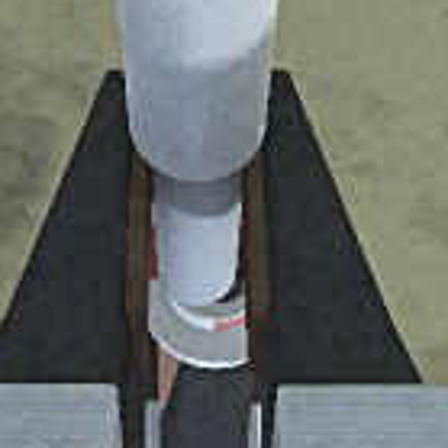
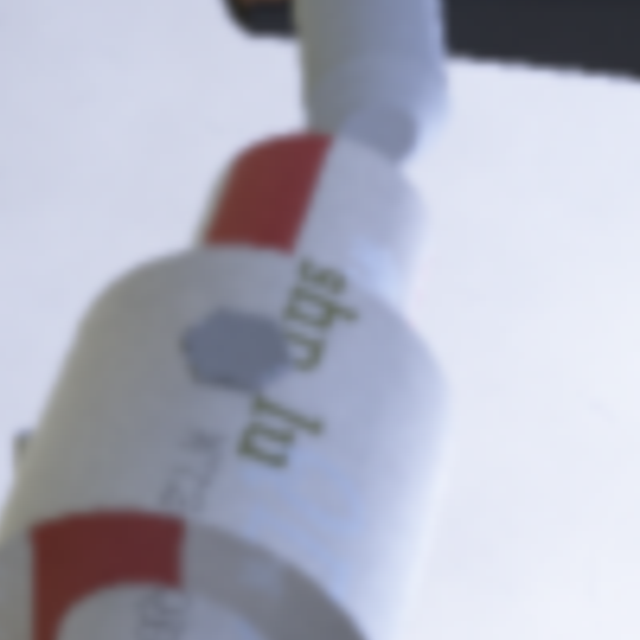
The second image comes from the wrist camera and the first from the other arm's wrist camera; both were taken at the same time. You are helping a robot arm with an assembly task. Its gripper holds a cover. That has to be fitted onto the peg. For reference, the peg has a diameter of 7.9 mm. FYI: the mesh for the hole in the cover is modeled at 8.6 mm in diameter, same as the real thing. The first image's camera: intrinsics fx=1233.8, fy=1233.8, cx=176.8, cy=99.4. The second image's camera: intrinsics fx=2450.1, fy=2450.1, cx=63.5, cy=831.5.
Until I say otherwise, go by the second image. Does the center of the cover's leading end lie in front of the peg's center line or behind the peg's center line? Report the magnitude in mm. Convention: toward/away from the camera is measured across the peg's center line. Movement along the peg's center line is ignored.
1.6 mm behind
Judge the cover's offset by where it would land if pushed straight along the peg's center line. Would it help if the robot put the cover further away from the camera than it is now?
No
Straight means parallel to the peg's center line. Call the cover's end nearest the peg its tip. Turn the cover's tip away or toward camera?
toward
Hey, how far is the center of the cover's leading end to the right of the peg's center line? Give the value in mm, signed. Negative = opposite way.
-3.5
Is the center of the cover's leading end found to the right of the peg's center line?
no
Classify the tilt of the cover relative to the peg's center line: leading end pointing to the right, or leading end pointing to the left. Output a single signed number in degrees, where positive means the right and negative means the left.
15
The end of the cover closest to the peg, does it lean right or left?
It leans right.
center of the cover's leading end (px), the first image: (217, 263)
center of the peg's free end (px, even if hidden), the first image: (197, 275)
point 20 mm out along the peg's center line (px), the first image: (197, 338)
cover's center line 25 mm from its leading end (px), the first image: (215, 286)
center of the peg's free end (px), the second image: (379, 136)
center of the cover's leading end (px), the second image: (319, 225)
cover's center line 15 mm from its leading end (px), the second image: (254, 417)
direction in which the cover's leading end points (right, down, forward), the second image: [0.28, -0.78, 0.57]
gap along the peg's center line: 4.7 mm
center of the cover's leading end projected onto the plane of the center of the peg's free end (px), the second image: (315, 168)
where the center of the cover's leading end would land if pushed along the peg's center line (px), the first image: (218, 246)
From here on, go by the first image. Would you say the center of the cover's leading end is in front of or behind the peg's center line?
behind
